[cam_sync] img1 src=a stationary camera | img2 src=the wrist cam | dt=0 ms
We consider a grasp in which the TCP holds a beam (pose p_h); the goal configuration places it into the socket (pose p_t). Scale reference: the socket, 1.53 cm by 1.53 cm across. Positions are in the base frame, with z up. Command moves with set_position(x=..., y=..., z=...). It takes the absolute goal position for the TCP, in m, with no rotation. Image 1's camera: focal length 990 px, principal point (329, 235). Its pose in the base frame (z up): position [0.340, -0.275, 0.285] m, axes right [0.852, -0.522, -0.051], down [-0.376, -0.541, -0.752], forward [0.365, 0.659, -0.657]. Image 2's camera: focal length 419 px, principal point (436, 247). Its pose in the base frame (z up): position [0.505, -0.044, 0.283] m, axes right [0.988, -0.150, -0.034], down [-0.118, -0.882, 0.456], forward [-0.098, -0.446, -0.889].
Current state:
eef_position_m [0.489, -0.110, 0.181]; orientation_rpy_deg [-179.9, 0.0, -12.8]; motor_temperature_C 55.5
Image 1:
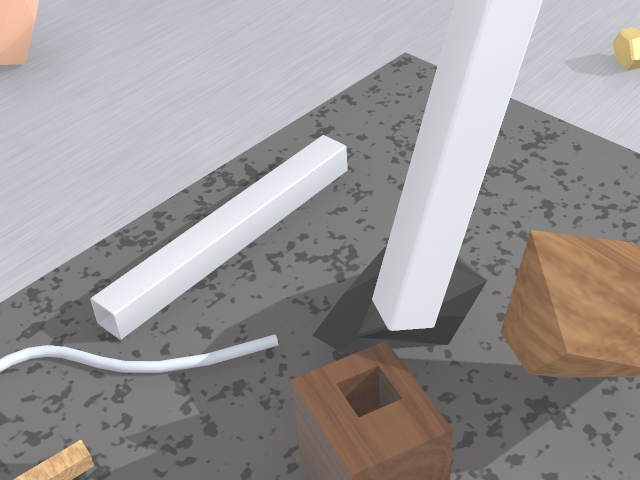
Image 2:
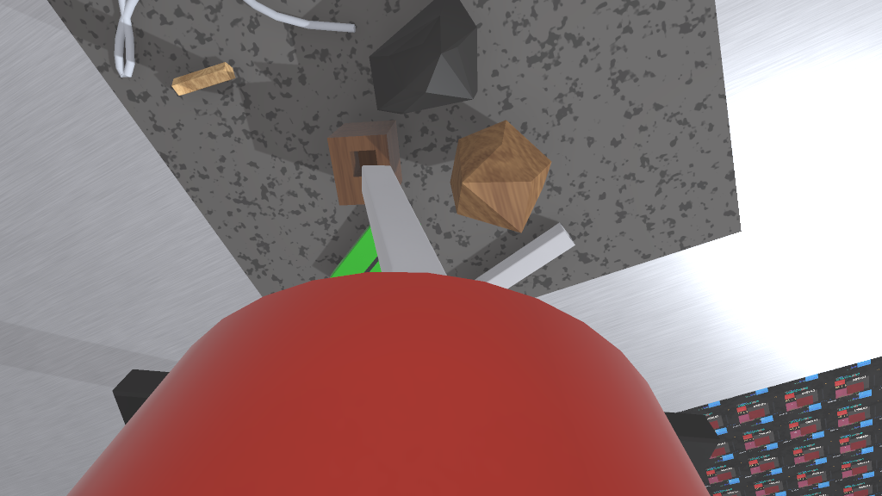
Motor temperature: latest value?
55.5 C
